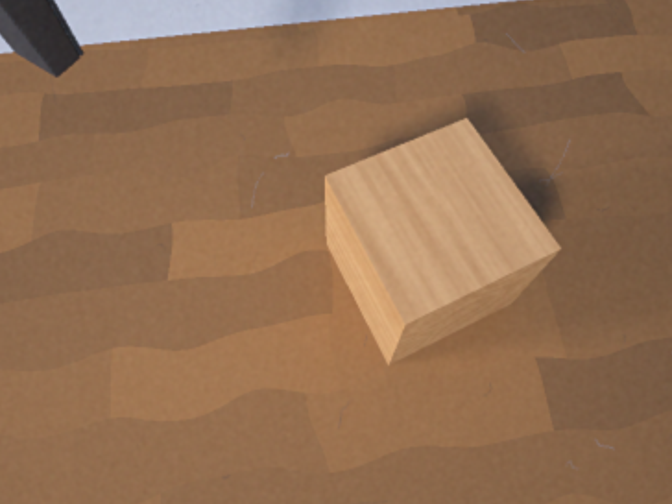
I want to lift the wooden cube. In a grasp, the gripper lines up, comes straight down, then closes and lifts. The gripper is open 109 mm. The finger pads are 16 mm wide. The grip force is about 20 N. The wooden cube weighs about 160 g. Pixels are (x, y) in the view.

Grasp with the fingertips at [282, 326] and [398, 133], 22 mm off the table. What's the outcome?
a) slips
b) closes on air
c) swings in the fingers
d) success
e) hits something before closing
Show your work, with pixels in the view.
Way in: clear.
The fingers overlap it by 42 mm from their tips.
They meet a corner or a slope.
That's too steep for friction to hold.
Answer: a
